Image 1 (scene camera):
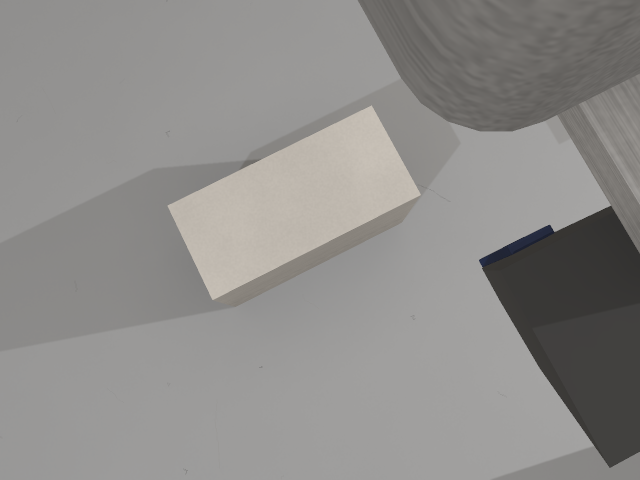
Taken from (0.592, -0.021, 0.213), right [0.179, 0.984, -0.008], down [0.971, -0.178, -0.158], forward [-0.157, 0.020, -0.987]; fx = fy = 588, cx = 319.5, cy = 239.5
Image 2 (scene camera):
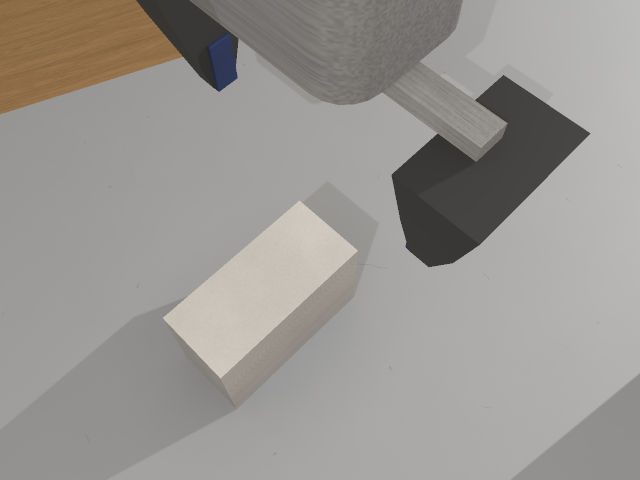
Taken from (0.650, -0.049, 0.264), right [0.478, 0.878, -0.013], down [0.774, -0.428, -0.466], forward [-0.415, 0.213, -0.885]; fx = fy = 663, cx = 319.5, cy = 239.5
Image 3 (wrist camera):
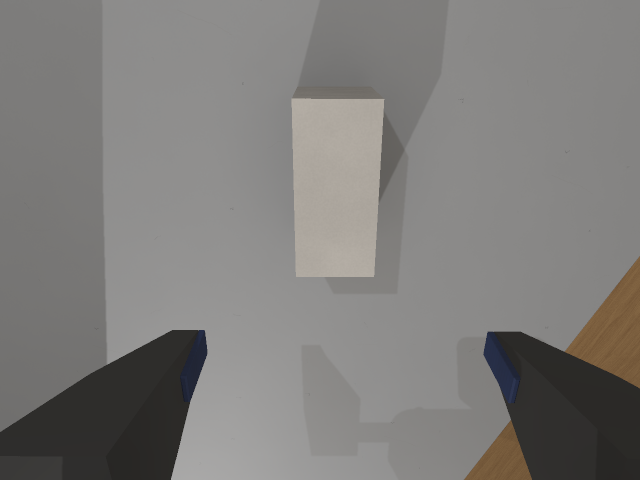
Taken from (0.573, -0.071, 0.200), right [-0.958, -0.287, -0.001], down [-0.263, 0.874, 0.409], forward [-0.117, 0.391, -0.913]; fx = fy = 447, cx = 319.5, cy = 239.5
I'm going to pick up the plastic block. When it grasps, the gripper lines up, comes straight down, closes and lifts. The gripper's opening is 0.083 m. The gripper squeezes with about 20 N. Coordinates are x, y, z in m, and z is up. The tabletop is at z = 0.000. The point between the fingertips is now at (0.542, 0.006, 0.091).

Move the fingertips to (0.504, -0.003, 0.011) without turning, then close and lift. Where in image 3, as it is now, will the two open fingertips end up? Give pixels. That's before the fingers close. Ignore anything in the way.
(330, 239) and (510, 240)

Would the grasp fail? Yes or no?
Yes

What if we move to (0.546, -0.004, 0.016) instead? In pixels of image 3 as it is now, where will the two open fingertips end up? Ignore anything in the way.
(240, 218) and (428, 219)

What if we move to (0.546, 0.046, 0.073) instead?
(186, 395) and (411, 396)

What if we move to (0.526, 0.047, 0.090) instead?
(231, 446) and (474, 447)

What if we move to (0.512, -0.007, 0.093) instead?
(315, 338) and (601, 339)

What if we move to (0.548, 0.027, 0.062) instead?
(197, 336) and (419, 337)

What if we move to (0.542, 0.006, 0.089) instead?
(208, 336) and (482, 338)

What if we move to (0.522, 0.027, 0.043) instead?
(270, 323) and (468, 324)
